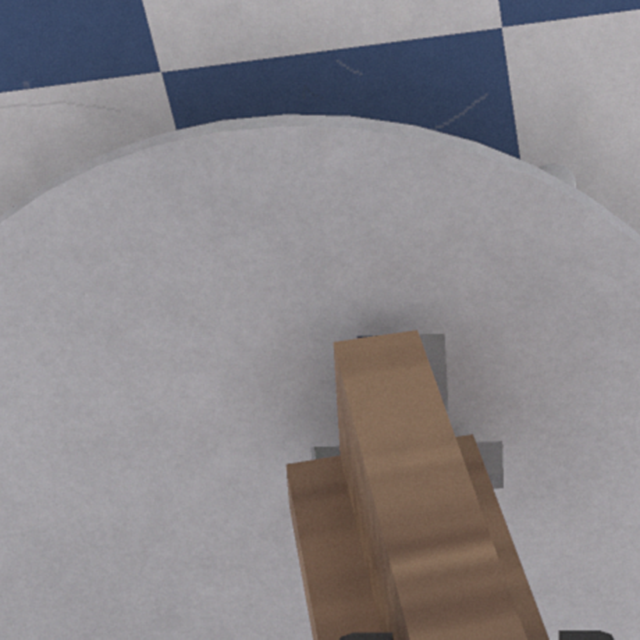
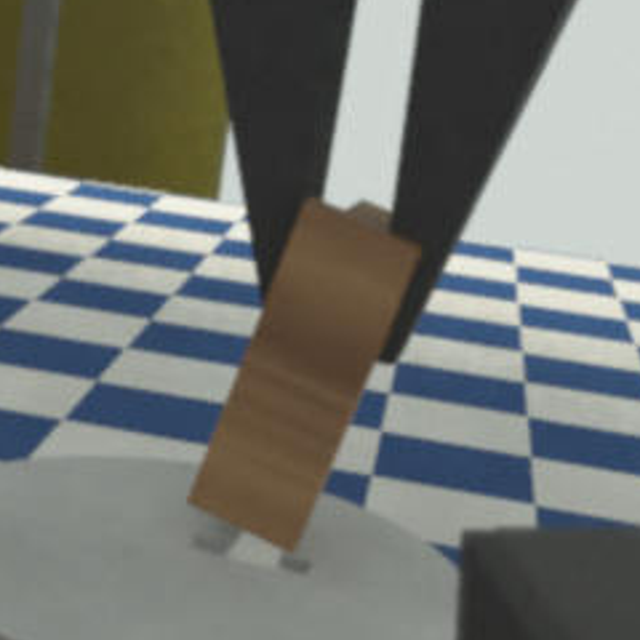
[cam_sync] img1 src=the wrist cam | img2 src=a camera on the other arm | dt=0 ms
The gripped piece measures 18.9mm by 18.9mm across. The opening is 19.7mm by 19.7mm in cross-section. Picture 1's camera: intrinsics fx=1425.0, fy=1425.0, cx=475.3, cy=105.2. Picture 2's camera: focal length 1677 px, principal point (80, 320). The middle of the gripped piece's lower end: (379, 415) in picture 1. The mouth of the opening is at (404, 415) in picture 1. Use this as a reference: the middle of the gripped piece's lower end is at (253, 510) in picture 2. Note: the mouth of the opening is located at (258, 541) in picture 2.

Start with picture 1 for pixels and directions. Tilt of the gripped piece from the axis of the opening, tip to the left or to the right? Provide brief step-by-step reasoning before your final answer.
Tip at (379, 415)
20 mm back along its center line: (419, 558)
If it were straight, that would be at (366, 563)
The difference has a component of 53.0 px to the right
At about 11.69 px/mm, that's 53.0 / 11.69 = 4.5 mm
Its tail end leans asin(4.5 / 20) = 13° that way, so its tip points to the left
Answer: Left
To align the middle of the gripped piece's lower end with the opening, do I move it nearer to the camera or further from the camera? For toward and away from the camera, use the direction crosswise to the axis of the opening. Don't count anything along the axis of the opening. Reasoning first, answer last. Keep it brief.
Picture 1: tip at (379, 415), opening at (404, 415)
Picture 2: tip at (253, 510), opening at (258, 541)
Let g be the gap along the axis, d the offset away from picture 1's camera, and s the offset to the right in picture 1
s ≈ -2.5 mm
In picture 1 it looks 0.2 mm out along the axis: 0.62 g + 0.79 d + 0.01 s = 0.2
In picture 2 it looks 4.9 mm out along the axis: 0.93 g - 0.34 d - 0.11 s = 4.9
Solving: g = 3.9 mm, d = -2.8 mm
Answer: Further
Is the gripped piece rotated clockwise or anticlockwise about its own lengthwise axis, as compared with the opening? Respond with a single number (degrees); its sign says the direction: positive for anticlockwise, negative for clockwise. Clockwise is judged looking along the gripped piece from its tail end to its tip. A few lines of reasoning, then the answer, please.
Across its tip, its midline runs from (283, 430) to (472, 401)
Matched to the opening, that would run from (283, 432) to (472, 399)
So it's rolled about 1° clockwise
Answer: -1
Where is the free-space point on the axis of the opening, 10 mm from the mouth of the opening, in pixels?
(400, 481)
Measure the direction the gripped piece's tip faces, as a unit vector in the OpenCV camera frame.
[-0.23, -0.42, 0.88]
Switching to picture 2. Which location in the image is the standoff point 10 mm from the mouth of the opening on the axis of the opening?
(267, 484)
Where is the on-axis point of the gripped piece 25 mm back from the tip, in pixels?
(308, 377)
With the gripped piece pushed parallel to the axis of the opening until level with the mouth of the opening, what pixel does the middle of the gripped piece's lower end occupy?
(250, 532)
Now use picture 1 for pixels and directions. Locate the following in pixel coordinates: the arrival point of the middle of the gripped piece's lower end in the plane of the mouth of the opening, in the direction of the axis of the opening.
(381, 391)
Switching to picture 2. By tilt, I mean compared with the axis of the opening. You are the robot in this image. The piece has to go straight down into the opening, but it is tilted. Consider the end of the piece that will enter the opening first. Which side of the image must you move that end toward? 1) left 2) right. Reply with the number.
2
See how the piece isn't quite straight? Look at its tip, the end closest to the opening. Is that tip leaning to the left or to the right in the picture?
Left
